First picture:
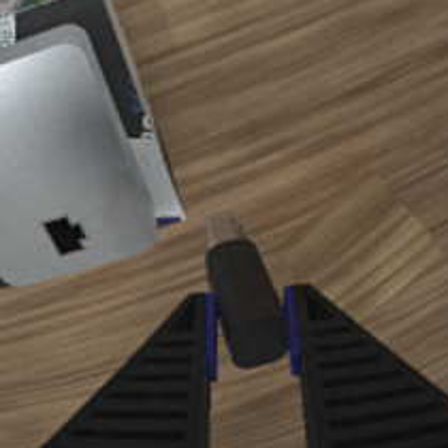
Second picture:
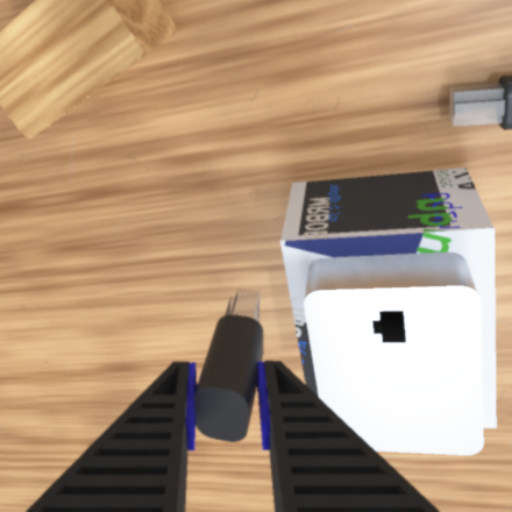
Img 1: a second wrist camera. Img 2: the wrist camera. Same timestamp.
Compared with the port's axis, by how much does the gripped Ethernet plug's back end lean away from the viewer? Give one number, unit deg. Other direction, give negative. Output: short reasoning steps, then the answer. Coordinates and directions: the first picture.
If it were straight, the gripped Ethernet plug would be seen about 39° from end-on
It's seen about 39° from end-on
Its back end leans 39 - 39 = 0°
=> 0

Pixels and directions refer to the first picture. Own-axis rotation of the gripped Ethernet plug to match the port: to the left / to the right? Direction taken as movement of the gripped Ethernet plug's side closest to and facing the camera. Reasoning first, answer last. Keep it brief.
Across its tip, its midline runs from [202, 232] to [234, 226]
Matched to the port, that would run from [203, 234] to [234, 224]
So it's rolled about 10° to the right
=> Left
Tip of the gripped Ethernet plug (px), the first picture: [218, 229]
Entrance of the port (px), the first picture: [63, 236]
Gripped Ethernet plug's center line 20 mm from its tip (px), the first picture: [236, 277]
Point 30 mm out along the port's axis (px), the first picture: [59, 315]
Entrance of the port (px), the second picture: [392, 326]
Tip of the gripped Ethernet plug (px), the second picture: [248, 305]
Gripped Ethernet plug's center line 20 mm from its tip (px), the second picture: [237, 351]
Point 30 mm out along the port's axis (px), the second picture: [401, 406]
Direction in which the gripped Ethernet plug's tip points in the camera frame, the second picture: [0.23, -0.41, 0.88]
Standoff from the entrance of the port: 3.4 mm
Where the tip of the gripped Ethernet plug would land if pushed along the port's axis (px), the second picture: [250, 298]
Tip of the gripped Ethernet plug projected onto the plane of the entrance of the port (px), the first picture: [216, 222]

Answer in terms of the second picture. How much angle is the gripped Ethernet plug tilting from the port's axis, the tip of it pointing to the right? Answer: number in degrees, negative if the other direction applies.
0
